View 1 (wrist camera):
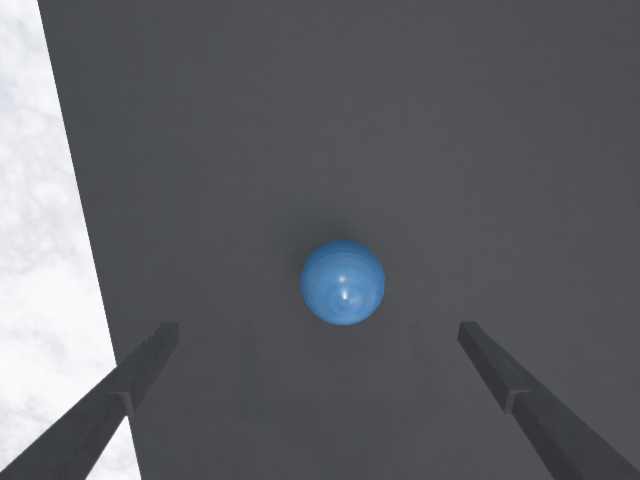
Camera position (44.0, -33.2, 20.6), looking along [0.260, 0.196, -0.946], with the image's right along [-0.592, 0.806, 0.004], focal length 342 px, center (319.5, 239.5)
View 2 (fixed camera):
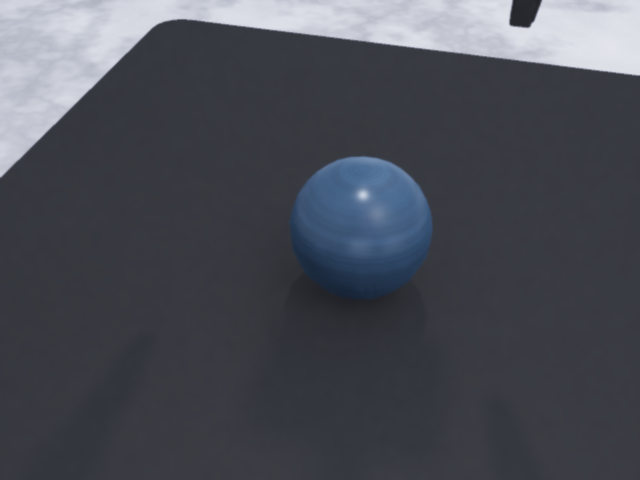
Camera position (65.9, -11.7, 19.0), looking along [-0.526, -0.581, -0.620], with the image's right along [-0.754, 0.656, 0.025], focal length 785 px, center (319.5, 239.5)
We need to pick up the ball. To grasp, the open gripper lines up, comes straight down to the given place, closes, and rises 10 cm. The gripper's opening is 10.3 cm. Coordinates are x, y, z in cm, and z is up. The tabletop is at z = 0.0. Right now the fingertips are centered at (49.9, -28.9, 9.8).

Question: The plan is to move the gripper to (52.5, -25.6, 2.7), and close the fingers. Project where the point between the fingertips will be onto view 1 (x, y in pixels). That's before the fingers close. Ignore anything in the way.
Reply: (338, 320)

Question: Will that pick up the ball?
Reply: No.
